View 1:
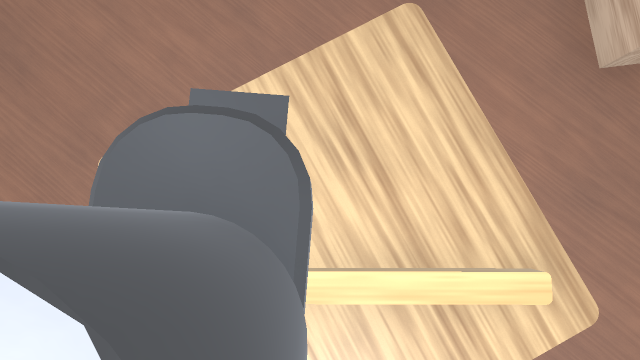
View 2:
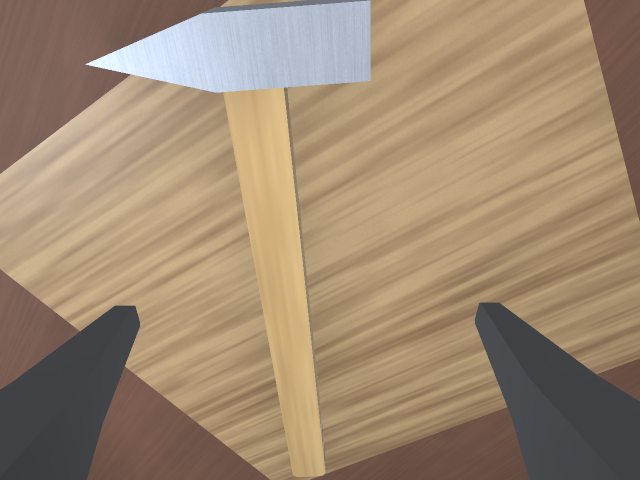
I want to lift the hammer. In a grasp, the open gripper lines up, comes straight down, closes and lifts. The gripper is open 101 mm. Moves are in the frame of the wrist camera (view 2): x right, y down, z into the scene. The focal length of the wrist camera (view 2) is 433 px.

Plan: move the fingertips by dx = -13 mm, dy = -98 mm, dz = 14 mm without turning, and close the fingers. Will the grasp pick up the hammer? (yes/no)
no
